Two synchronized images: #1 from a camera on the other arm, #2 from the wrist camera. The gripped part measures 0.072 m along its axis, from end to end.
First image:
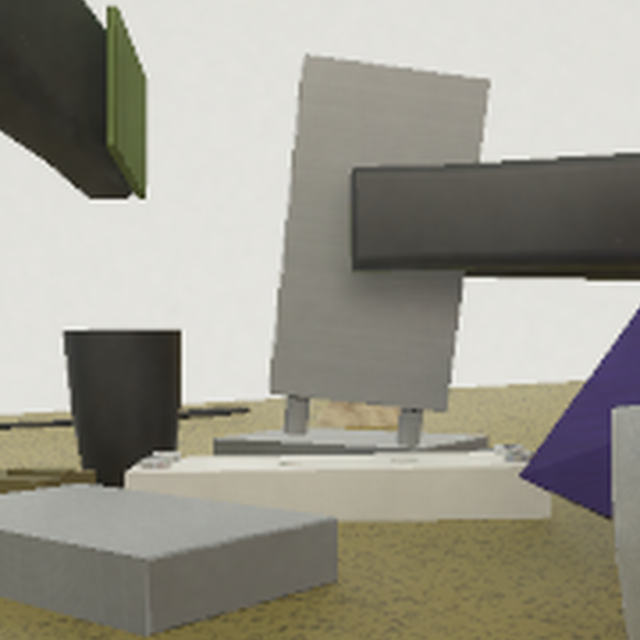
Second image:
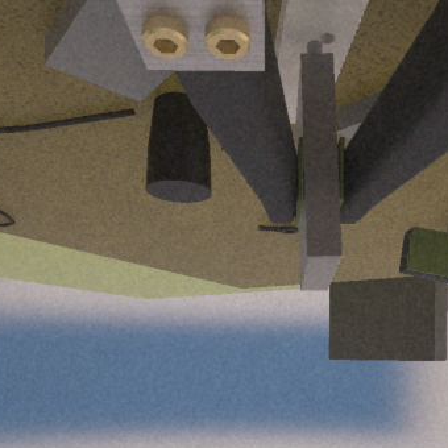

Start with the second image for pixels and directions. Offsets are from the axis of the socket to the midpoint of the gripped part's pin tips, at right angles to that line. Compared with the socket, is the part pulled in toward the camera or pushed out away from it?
Pulled in
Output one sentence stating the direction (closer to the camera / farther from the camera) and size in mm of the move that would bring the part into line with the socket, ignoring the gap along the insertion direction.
Move it 2 mm farther from the camera.
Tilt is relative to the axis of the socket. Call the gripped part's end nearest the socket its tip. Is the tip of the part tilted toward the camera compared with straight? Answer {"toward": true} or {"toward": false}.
{"toward": false}
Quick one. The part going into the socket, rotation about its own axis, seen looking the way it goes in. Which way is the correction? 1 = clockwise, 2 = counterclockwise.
1
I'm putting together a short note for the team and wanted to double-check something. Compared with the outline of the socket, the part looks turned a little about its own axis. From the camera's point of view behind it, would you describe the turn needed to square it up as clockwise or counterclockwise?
Clockwise
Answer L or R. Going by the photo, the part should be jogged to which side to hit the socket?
R
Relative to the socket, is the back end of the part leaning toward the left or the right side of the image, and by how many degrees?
Toward the right side, 2.4 degrees
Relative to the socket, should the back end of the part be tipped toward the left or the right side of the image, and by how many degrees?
Toward the left side, 2.4 degrees
